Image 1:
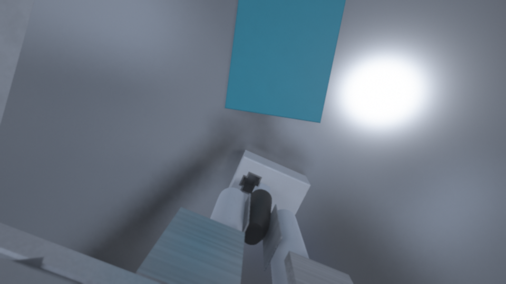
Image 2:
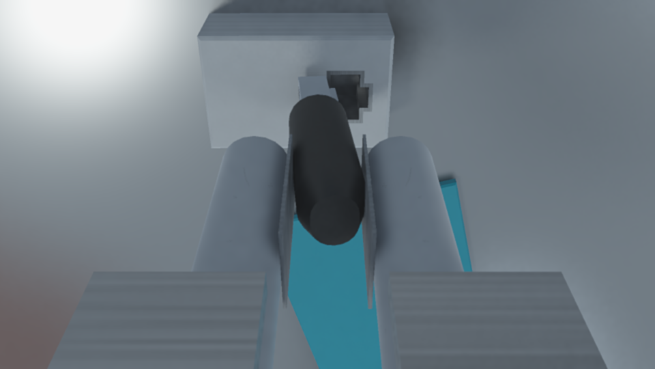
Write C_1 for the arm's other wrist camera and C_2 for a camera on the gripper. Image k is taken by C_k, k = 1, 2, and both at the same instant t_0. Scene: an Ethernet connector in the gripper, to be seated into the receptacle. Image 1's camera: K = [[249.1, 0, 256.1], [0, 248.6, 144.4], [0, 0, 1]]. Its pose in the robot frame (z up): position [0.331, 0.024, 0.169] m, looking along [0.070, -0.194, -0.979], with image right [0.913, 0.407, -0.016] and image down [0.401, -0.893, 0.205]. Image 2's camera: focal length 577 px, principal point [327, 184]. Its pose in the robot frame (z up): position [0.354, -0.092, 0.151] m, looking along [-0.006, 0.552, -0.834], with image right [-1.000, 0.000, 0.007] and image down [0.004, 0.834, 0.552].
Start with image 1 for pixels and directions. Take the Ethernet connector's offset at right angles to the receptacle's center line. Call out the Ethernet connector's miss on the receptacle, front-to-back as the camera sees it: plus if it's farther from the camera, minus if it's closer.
+4 mm

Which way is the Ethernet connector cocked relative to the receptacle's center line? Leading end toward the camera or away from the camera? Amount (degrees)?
away, 2°

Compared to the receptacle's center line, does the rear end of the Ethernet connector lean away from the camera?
no

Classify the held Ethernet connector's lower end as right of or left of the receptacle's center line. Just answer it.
right

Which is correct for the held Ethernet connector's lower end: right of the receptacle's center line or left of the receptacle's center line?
right
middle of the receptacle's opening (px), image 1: [250, 184]
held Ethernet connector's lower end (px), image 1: [261, 192]
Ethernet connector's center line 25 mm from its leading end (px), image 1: [257, 209]
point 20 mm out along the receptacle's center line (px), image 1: [249, 197]
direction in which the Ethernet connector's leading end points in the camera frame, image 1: [0.10, -0.17, 0.98]
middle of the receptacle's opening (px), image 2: [345, 97]
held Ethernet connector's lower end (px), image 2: [312, 98]
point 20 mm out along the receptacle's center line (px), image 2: [348, 136]
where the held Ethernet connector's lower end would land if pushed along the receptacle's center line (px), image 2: [312, 93]
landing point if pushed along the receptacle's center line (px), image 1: [261, 190]
